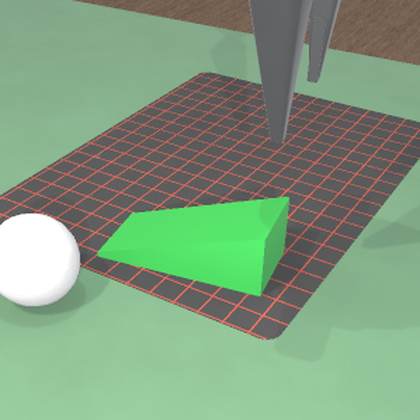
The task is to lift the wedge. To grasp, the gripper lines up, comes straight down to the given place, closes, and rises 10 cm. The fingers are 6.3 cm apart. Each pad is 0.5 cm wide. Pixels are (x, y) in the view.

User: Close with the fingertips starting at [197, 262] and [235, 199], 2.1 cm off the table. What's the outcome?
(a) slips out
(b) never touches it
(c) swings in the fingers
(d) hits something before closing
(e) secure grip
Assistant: e
